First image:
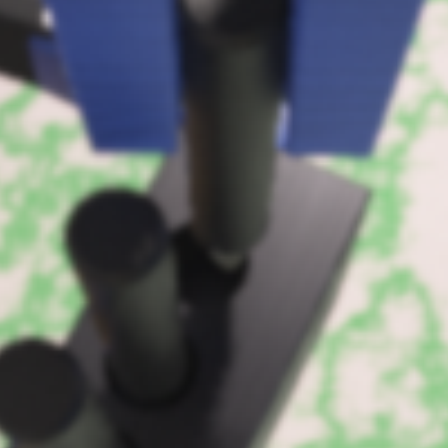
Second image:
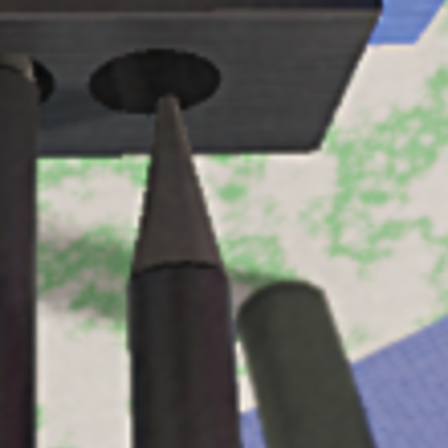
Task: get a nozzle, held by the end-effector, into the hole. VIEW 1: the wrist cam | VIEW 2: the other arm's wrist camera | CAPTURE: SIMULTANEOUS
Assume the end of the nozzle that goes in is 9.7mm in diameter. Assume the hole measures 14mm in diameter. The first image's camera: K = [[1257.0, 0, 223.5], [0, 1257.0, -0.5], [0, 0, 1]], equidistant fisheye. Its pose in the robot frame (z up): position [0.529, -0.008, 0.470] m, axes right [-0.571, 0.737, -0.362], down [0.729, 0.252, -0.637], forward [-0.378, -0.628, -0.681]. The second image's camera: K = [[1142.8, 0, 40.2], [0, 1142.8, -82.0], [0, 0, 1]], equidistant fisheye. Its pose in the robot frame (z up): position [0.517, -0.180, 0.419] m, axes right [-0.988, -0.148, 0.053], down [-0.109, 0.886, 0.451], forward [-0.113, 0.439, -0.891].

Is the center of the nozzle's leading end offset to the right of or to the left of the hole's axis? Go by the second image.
Right

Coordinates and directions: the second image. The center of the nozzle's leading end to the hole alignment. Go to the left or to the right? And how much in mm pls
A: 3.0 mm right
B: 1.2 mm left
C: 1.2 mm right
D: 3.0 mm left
B

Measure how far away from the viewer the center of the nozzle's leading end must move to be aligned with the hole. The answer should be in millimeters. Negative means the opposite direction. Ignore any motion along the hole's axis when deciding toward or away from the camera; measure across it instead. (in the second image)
-3.6

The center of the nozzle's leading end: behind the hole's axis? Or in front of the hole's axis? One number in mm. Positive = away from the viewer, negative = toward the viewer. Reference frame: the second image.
+3.6
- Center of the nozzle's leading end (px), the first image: (229, 262)
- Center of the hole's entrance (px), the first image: (203, 262)
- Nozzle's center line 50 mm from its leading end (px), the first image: (231, 133)
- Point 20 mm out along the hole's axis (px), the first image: (201, 220)
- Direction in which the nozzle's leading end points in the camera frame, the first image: [0.00, 0.48, 0.88]
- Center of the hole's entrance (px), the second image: (154, 83)
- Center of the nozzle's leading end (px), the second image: (167, 100)
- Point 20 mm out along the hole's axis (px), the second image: (164, 263)
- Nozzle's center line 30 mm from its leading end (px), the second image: (183, 373)
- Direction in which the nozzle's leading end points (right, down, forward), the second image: [0.00, -0.79, 0.61]
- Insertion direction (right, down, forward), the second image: [0.00, -0.79, 0.61]
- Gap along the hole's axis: 0.2 mm
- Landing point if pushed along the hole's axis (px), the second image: (167, 99)
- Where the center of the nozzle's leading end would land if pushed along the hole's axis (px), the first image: (229, 263)
